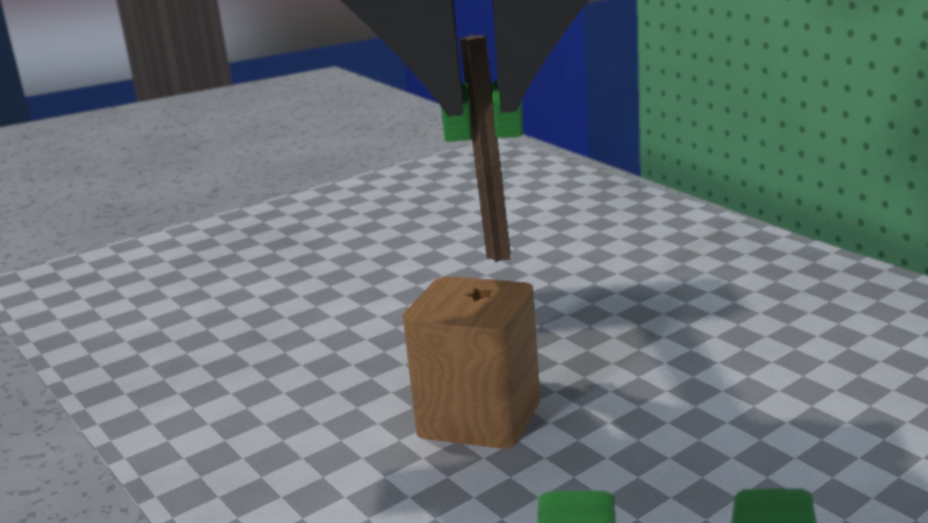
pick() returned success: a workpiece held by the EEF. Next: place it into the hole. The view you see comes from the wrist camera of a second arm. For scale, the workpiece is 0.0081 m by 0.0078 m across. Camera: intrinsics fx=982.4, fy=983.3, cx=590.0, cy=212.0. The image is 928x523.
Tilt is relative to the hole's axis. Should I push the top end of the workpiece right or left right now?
Right

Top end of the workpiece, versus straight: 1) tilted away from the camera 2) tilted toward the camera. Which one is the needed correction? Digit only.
2

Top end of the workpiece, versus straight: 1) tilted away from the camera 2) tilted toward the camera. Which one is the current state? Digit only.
1

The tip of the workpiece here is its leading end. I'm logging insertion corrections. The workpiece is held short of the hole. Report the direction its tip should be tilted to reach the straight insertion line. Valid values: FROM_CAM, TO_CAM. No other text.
FROM_CAM

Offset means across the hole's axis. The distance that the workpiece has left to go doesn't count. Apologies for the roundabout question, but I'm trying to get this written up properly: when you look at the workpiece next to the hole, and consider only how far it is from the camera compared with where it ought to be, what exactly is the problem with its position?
It's too far from the camera

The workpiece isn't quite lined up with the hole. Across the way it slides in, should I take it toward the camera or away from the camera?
toward

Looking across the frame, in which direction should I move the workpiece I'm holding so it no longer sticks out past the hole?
To the left.
